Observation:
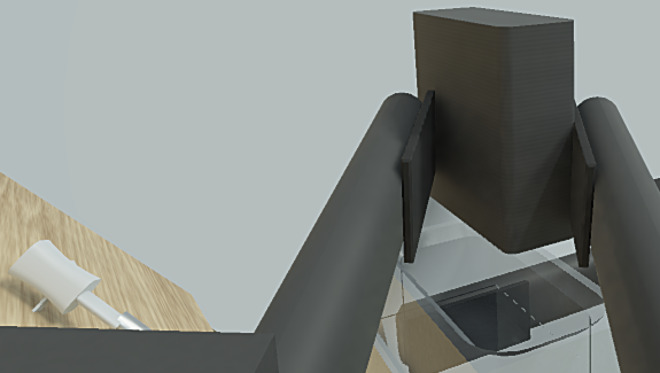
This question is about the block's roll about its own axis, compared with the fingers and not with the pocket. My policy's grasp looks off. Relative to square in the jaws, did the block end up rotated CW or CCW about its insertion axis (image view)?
CCW
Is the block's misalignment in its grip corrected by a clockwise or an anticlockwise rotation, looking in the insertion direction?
Clockwise
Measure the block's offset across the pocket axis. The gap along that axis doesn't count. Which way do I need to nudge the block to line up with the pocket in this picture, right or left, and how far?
Left, 1.2 mm
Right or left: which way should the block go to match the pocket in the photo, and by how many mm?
Left, 1.2 mm
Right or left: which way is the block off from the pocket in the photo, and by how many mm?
Right, 1.2 mm
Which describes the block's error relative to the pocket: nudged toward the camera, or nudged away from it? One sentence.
It's nudged away from the camera.
